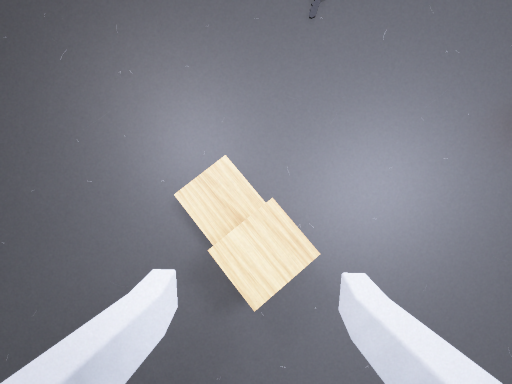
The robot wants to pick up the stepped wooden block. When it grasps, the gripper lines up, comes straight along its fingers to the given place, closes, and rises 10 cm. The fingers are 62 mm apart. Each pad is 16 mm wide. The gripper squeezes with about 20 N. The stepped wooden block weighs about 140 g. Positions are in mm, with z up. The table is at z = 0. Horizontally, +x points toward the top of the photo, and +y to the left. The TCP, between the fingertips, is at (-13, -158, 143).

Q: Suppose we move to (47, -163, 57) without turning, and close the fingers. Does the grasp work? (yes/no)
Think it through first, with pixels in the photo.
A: Open fingertips: (222, 186) and (308, 187)
Their height above the table: 57 mm
Way in: clear.
The fingers overlap it by 11 mm from their tips.
They only catch its edge, so the first finger pushes it aside.
Answer: no
